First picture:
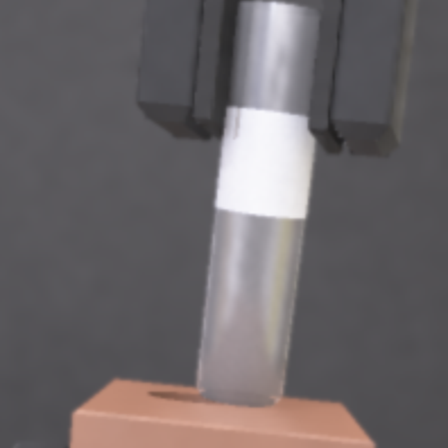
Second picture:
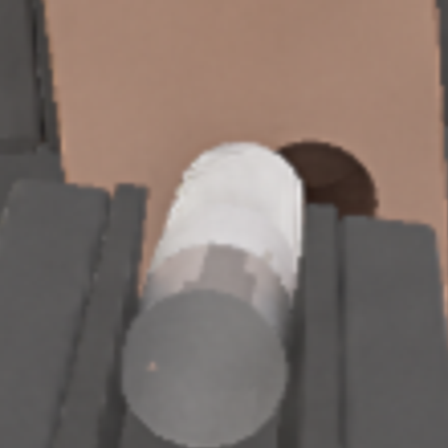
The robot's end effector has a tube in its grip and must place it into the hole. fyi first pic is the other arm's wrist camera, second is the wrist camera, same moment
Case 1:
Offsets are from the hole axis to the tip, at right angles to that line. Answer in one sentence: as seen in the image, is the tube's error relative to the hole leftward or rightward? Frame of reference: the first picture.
Its error is rightward.

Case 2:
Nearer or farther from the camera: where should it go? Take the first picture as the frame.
farther

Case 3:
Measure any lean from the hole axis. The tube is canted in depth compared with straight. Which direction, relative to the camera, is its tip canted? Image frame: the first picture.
Away from the camera

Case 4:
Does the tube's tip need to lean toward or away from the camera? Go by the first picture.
It needs to lean toward the camera.
